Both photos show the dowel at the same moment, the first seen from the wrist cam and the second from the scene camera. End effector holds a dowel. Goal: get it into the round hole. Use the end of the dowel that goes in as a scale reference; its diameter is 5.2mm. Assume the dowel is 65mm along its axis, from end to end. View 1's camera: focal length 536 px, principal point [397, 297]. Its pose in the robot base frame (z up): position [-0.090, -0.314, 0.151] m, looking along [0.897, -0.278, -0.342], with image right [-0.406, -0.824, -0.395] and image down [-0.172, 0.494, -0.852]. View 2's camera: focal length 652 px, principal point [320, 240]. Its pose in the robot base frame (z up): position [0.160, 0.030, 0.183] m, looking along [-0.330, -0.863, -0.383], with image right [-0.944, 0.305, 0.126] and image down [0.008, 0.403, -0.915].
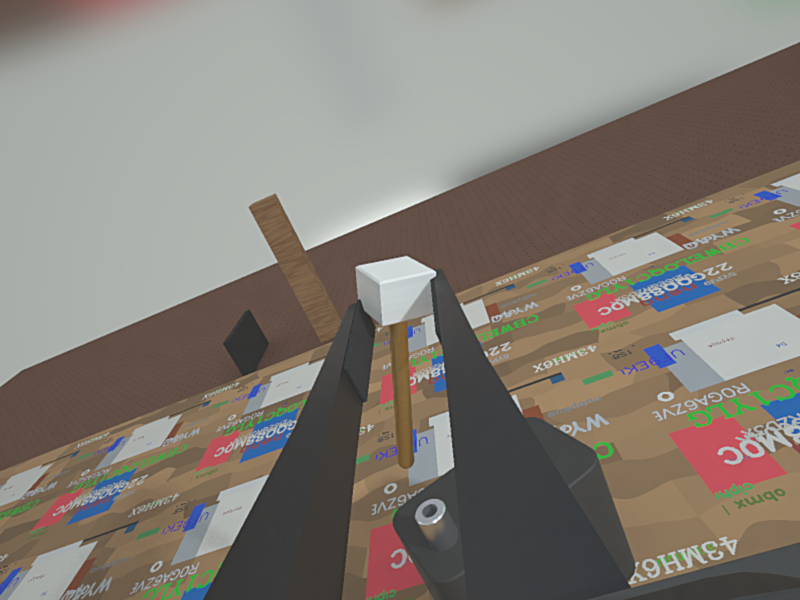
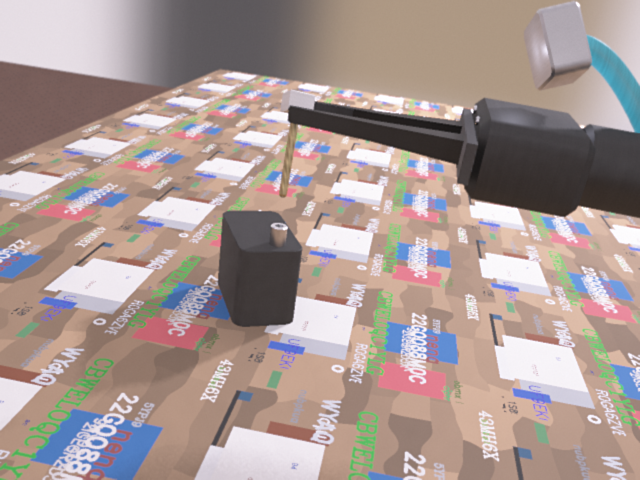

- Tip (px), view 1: [406, 466]
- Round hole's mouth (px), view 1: [429, 510]
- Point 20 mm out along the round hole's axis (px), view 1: [405, 464]
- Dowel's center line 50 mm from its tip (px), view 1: [397, 319]
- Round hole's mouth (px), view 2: [279, 225]
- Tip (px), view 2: [282, 197]
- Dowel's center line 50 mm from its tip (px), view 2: [295, 117]
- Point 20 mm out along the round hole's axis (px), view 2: [282, 196]
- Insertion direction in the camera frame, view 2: [-0.13, 0.92, 0.38]
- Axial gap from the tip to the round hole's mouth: 19 mm
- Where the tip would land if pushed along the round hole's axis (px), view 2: [279, 225]
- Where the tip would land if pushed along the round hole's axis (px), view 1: [429, 510]
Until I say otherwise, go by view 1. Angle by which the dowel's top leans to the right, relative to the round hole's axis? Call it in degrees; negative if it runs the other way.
19.3
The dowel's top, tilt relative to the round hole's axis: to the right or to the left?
Right
